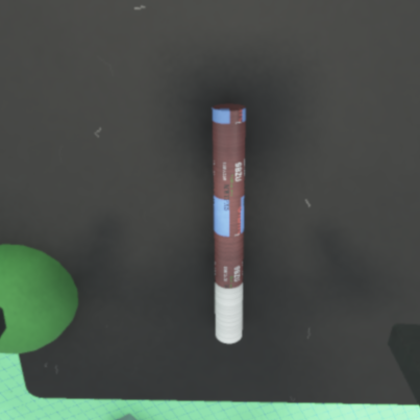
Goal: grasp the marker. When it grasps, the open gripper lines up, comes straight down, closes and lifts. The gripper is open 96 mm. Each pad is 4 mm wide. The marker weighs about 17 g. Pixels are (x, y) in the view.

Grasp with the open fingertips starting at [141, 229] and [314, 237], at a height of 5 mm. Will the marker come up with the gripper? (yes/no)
yes
